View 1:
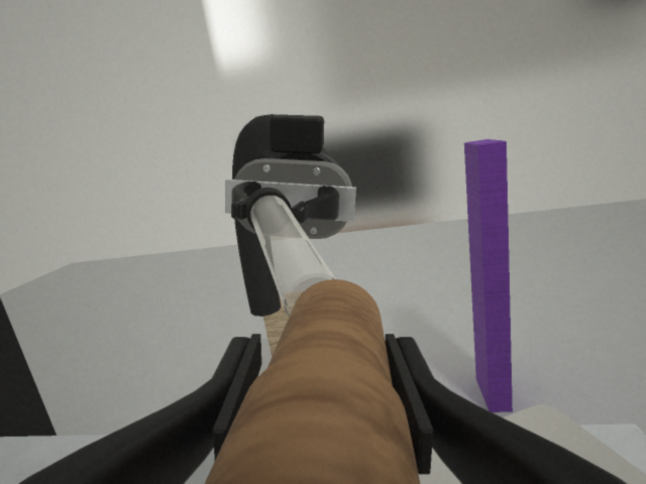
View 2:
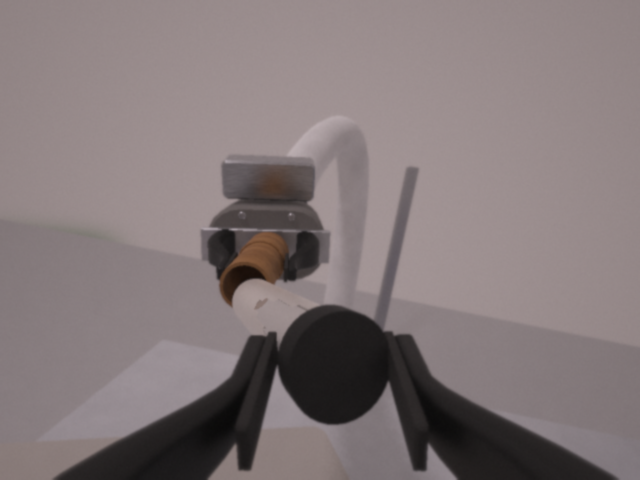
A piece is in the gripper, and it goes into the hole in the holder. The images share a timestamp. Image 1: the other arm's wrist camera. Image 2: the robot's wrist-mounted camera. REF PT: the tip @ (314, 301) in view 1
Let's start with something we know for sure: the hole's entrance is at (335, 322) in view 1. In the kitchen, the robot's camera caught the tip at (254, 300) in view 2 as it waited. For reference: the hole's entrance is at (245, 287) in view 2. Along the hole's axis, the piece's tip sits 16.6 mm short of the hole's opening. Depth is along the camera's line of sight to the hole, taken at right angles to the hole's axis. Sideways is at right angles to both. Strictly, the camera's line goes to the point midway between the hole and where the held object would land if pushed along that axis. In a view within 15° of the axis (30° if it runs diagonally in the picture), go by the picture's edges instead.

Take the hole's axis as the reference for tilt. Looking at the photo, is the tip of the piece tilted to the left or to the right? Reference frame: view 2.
To the left.
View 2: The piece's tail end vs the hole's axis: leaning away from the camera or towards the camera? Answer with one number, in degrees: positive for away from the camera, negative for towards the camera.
-21.8
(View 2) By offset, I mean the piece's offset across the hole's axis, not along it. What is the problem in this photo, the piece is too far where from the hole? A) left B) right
B
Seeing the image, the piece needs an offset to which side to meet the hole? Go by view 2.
The left
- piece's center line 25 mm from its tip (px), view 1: (296, 265)
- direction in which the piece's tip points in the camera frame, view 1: [0.29, 0.40, -0.87]
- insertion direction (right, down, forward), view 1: [-0.08, 0.21, -0.97]
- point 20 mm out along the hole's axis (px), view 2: (234, 302)
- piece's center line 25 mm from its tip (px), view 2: (267, 310)
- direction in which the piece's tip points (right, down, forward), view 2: [-0.36, 0.00, 0.93]
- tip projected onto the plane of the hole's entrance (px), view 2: (261, 288)
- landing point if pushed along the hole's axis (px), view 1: (307, 322)
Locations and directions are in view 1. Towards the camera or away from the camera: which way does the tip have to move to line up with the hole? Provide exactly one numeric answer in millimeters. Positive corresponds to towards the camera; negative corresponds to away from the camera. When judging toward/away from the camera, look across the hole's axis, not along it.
1.8
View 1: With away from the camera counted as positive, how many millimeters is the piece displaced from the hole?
1.8 mm
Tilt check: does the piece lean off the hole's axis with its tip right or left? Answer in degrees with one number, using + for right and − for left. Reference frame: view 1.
23.7
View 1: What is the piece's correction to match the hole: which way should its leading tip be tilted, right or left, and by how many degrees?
Left, 23.7 degrees
